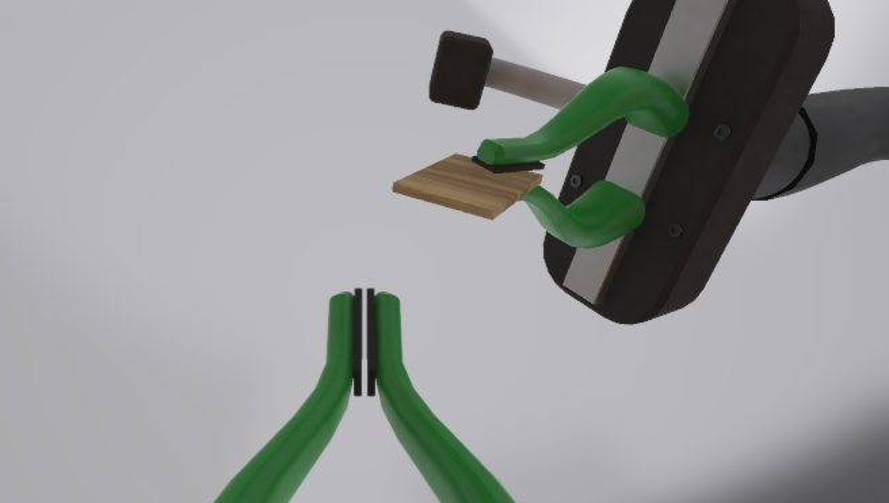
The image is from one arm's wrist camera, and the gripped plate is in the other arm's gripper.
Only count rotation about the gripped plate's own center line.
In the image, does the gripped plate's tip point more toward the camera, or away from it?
toward
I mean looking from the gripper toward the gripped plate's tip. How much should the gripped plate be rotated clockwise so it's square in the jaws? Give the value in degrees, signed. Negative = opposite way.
-5
